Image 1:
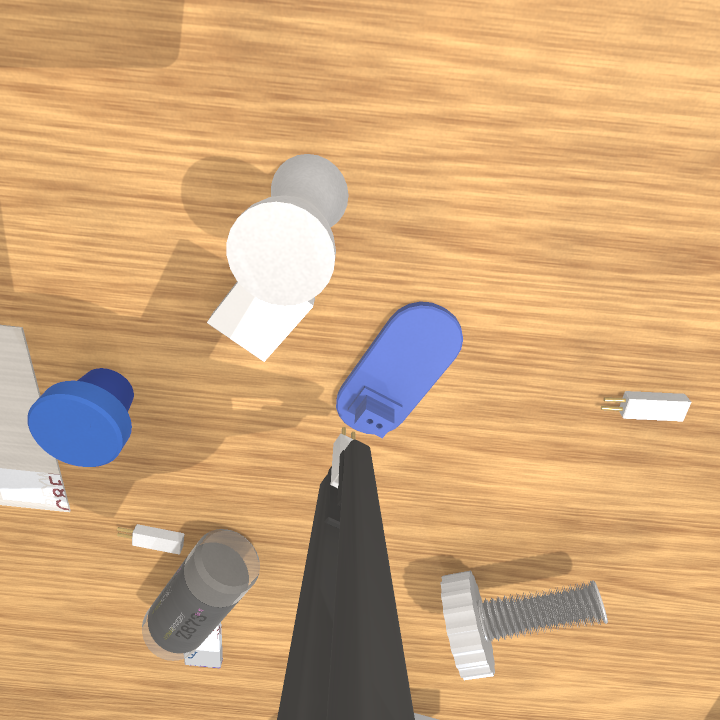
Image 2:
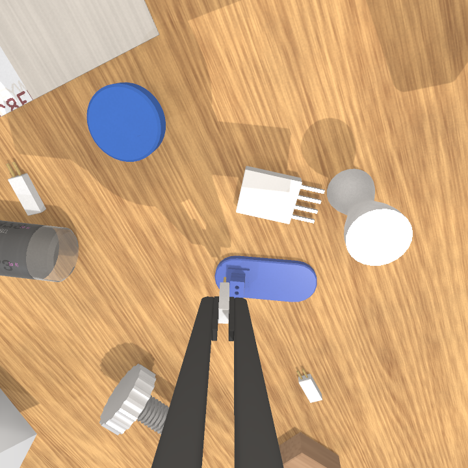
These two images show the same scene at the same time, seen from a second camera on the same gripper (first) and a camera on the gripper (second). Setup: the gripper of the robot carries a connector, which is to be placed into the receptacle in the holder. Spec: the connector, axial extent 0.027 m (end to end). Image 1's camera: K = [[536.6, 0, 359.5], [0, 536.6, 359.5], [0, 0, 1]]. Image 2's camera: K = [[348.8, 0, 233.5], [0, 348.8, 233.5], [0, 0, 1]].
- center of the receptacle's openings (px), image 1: (374, 424)
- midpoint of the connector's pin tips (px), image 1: (348, 430)
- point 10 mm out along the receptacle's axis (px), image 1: (373, 444)
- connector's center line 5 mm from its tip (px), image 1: (348, 440)
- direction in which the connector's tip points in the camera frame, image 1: [0.00, -0.45, 0.89]
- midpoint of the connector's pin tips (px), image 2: (224, 280)
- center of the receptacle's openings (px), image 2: (236, 290)
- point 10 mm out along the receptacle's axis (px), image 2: (235, 302)
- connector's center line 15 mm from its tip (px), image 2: (224, 299)
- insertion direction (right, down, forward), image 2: [0.09, -0.45, 0.89]
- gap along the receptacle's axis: 1.1 mm
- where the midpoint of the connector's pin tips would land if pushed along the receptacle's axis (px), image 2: (225, 279)
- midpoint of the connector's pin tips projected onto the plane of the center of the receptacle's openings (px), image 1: (348, 428)

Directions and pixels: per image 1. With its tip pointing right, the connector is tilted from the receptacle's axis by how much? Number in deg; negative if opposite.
-2.4

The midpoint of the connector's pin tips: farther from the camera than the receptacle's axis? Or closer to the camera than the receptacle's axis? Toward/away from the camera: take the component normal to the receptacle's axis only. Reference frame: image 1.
farther

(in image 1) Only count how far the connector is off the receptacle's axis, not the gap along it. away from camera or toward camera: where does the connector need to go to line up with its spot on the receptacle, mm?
toward camera, 2.6 mm

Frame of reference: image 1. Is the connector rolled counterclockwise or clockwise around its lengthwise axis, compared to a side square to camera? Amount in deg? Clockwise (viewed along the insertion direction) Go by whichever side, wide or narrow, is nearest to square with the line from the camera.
29.1° clockwise

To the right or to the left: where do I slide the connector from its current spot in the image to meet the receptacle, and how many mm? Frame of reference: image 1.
To the right, 8.1 mm

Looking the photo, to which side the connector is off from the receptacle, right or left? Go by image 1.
Left
